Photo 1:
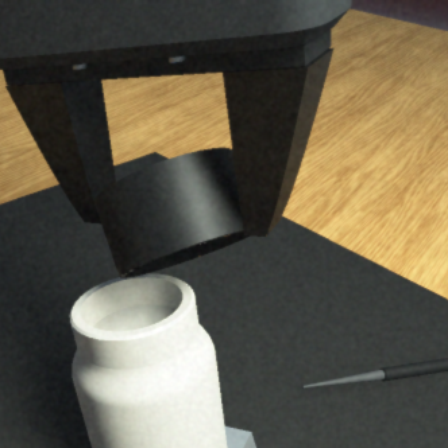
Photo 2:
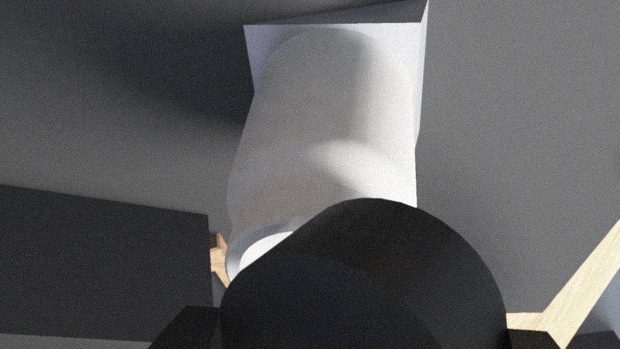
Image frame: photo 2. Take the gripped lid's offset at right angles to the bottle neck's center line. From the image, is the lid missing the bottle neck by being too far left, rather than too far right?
No

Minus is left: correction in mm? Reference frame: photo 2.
-19.5 mm

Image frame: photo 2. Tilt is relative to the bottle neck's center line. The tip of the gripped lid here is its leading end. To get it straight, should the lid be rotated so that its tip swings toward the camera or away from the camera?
Toward the camera

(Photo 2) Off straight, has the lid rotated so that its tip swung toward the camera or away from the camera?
Away from the camera

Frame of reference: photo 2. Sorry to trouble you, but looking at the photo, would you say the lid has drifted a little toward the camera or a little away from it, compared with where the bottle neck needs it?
toward

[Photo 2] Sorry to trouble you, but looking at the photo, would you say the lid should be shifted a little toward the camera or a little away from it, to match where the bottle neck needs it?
away

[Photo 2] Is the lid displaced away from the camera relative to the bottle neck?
No

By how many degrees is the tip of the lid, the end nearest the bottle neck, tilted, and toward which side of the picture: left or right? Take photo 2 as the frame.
25° to the right
